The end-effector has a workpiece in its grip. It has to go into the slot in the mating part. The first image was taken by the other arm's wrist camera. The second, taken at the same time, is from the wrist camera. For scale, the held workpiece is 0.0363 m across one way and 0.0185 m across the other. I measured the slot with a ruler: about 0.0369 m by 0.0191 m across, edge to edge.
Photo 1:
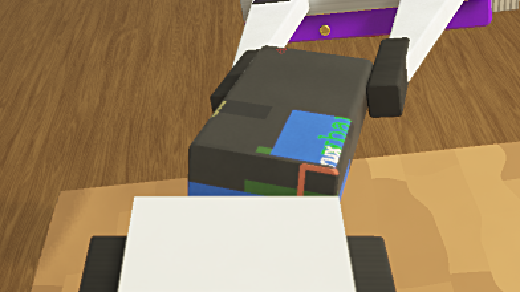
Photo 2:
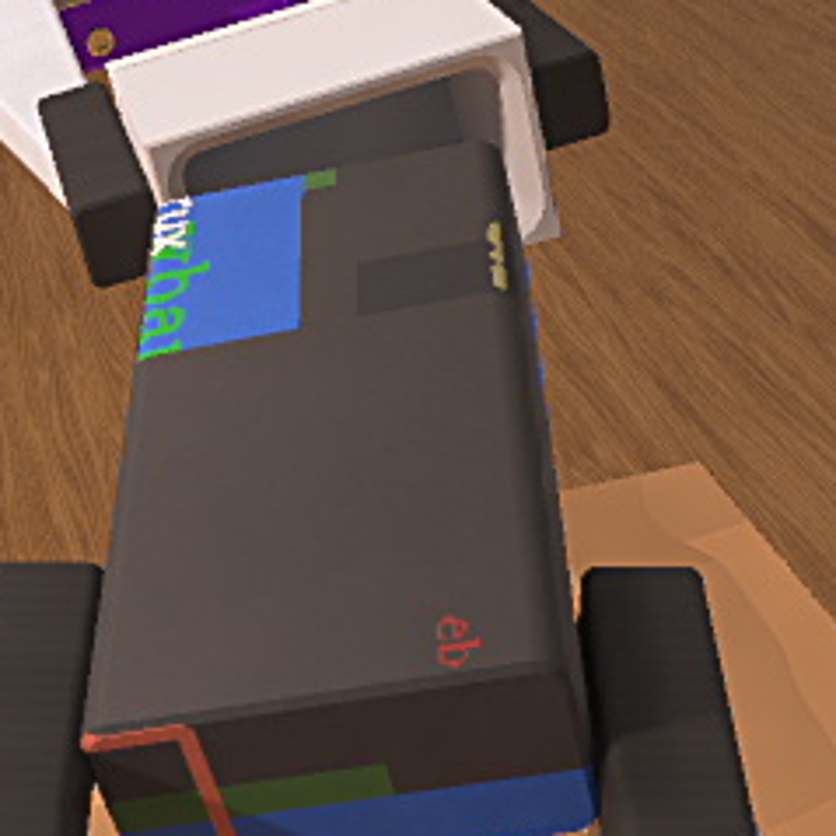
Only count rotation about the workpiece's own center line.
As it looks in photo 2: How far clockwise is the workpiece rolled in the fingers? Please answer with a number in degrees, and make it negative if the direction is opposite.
-13.1
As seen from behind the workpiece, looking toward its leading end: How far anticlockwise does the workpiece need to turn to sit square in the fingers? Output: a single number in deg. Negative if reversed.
-13.1
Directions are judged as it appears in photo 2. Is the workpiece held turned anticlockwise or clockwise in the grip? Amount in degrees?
13.1° anticlockwise
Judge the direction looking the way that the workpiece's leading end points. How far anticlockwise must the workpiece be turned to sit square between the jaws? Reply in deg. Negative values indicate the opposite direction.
-13.1
